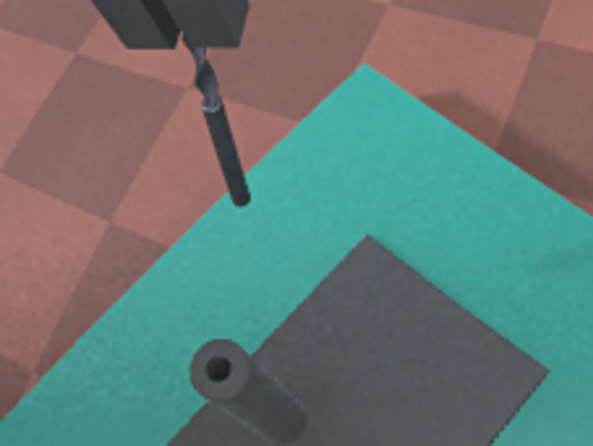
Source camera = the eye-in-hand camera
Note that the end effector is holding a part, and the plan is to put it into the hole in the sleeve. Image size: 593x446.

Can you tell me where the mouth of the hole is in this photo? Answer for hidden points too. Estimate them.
(218, 368)
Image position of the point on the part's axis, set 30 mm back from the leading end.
(203, 72)
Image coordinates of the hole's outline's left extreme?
(205, 367)
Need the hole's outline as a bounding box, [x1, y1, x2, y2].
[205, 355, 231, 382]
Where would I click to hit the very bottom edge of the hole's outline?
(216, 382)
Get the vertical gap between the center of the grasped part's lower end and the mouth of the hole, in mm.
1.5 mm
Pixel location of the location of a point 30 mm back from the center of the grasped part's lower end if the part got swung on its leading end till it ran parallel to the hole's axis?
(181, 99)
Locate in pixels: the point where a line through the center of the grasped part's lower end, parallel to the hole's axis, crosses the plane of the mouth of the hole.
(244, 204)
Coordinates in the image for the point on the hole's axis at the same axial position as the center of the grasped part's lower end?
(215, 366)
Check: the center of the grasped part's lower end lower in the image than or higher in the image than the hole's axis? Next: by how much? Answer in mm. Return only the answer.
higher, 29.0 mm
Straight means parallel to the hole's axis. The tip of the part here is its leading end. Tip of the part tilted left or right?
Left
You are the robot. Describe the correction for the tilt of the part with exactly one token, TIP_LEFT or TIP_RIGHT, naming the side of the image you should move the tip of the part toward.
TIP_RIGHT
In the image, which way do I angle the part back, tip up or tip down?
Tip up
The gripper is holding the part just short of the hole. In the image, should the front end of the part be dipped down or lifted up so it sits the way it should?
up
